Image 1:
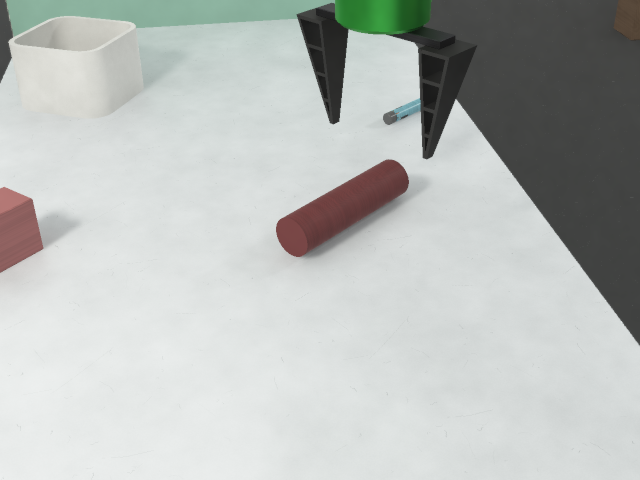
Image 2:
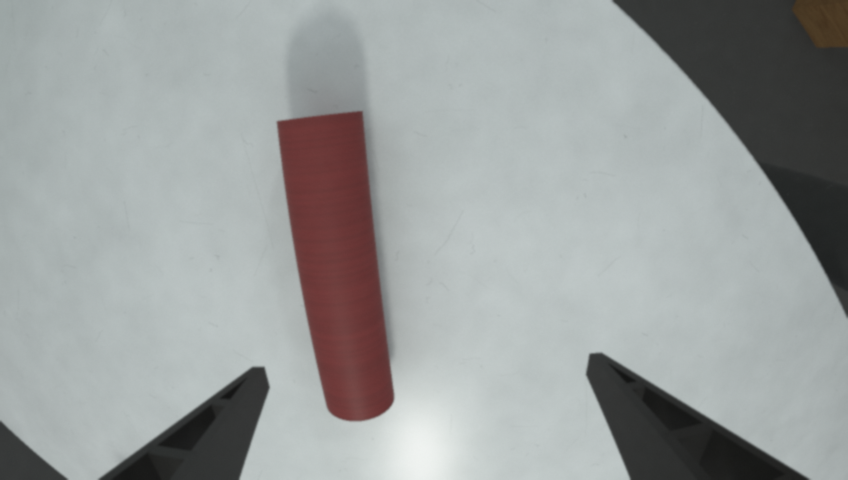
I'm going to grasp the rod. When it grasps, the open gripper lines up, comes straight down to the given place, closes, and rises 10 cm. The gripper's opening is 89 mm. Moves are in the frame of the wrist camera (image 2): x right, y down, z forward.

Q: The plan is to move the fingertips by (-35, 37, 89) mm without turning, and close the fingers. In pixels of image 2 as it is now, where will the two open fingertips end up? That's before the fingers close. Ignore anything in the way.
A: (267, 389) and (444, 388)

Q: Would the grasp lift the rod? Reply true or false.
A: true

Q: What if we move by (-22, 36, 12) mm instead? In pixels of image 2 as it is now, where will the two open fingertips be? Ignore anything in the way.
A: (228, 459) and (496, 462)

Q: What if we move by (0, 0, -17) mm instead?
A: (243, 398) and (612, 383)

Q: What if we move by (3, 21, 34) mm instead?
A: (312, 404) and (559, 393)

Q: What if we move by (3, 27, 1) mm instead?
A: (285, 460) and (585, 446)

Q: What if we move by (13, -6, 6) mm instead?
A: (316, 353) and (620, 336)

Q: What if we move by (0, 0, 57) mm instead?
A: (314, 334) and (535, 325)

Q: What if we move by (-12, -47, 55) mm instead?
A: (285, 216) and (510, 207)

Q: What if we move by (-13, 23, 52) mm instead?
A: (286, 391) and (506, 385)
